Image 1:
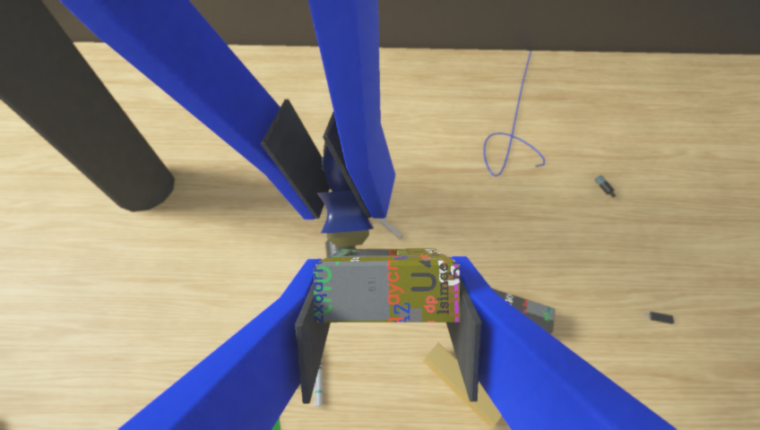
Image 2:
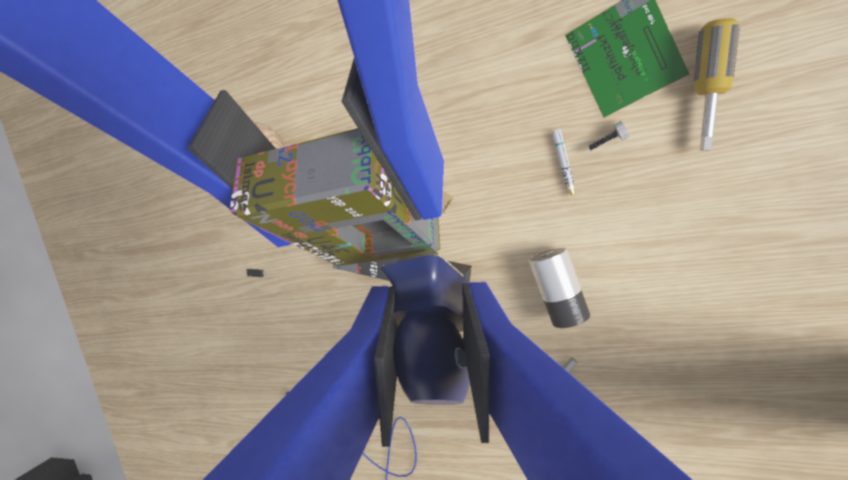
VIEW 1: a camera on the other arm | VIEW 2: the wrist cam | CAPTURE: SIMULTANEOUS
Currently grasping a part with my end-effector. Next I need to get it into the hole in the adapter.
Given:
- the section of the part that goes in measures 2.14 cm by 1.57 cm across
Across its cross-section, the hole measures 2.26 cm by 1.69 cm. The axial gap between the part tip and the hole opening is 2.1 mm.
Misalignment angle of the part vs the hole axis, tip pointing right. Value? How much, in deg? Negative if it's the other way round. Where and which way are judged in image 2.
-1
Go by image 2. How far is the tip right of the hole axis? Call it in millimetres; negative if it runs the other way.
16.8
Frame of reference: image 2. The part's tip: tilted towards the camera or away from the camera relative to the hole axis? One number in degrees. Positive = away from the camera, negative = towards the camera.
6
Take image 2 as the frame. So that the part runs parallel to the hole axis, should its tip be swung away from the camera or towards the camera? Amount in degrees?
6 degrees towards
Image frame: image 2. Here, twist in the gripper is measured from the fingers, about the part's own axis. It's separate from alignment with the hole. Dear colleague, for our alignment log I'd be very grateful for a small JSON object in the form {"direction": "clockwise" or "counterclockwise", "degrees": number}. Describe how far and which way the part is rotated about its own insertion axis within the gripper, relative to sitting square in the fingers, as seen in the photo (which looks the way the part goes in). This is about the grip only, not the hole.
{"direction": "counterclockwise", "degrees": 23}
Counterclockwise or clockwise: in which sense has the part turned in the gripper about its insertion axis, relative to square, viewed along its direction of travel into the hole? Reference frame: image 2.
Counterclockwise
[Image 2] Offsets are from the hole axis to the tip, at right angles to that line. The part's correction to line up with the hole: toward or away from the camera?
Toward
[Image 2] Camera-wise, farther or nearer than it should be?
Farther
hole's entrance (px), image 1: [372, 252]
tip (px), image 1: [350, 243]
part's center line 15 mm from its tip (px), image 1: [346, 206]
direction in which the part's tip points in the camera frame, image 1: [0.08, 1.00, 0.06]
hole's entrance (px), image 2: [372, 238]
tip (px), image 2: [428, 259]
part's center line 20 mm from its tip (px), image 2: [432, 319]
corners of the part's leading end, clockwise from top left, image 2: [405, 255], [433, 248], [449, 262], [423, 268]
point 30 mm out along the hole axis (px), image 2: [372, 344]
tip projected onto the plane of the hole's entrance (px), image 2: [427, 253]
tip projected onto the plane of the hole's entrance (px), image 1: [350, 249]
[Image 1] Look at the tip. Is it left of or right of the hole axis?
left
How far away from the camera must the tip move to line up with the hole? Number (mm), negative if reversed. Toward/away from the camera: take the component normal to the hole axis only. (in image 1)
-20.4
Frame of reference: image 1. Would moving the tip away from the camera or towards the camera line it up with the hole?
towards
